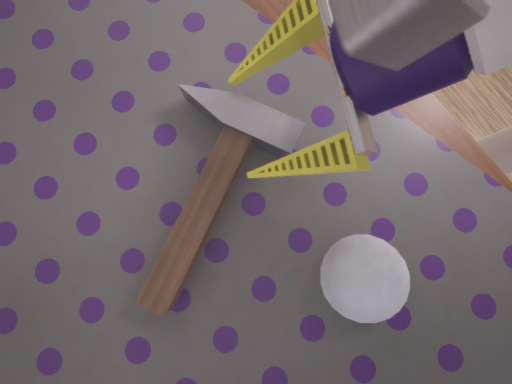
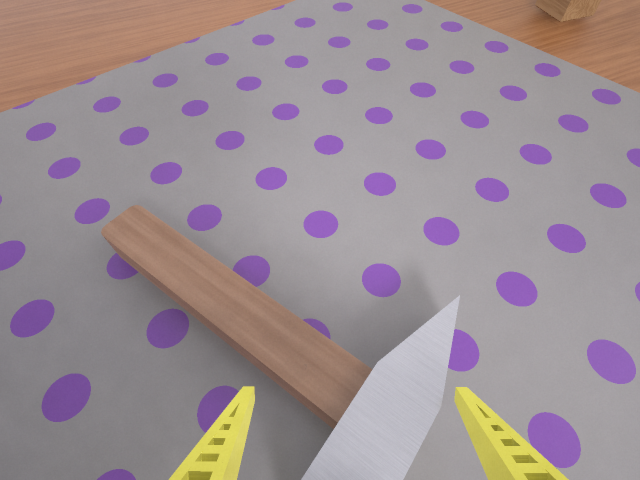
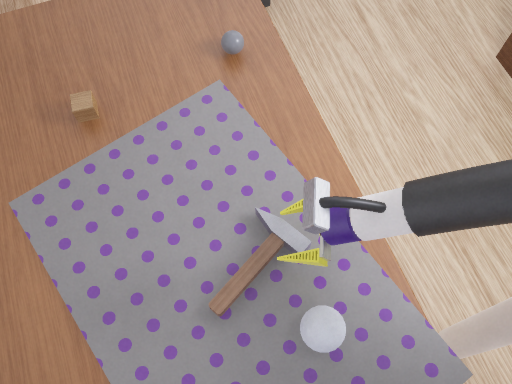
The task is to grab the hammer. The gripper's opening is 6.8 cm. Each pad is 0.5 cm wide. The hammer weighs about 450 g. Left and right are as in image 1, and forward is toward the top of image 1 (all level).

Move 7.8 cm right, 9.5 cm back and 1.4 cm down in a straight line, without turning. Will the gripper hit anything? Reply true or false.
true
